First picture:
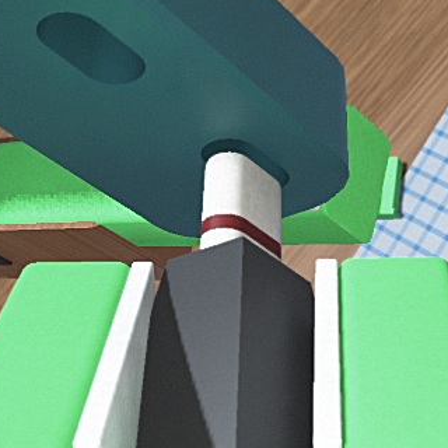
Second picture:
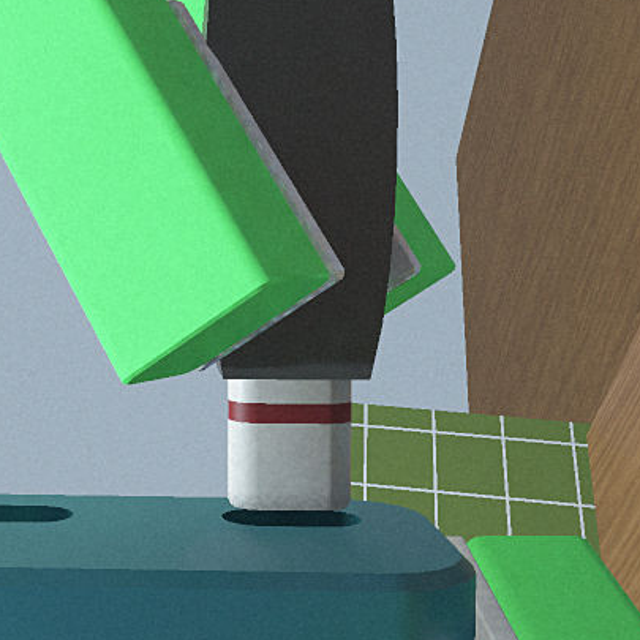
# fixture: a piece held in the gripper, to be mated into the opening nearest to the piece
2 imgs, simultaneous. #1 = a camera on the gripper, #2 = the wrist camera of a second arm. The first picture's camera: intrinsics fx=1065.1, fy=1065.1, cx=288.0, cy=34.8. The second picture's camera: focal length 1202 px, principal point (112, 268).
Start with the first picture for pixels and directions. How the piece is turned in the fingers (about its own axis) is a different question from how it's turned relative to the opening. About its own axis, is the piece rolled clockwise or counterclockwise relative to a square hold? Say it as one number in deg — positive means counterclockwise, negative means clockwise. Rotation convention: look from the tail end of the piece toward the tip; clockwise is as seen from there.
+31
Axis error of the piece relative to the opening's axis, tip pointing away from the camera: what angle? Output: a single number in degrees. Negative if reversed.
0
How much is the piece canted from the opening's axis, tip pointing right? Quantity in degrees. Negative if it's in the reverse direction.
0
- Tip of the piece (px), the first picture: (244, 175)
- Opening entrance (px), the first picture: (245, 166)
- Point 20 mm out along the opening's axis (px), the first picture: (240, 326)
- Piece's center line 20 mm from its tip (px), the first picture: (238, 337)
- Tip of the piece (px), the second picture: (289, 504)
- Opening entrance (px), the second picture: (291, 517)
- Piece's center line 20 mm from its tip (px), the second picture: (290, 292)
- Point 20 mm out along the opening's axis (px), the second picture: (293, 306)
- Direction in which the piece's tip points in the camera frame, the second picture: [0.00, 1.00, 0.03]
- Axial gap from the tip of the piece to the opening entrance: 1.3 mm
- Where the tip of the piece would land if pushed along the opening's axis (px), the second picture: (288, 517)
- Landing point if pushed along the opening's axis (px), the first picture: (244, 165)
